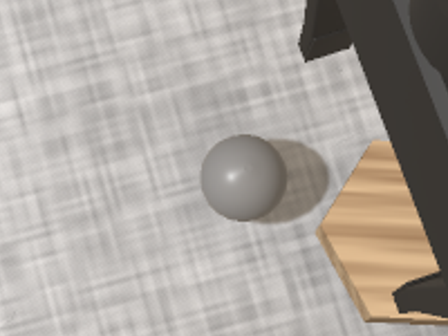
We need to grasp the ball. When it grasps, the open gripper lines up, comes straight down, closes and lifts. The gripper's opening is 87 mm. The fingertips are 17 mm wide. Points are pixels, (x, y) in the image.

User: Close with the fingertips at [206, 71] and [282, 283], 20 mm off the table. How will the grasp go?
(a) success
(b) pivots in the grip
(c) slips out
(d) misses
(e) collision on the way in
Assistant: a
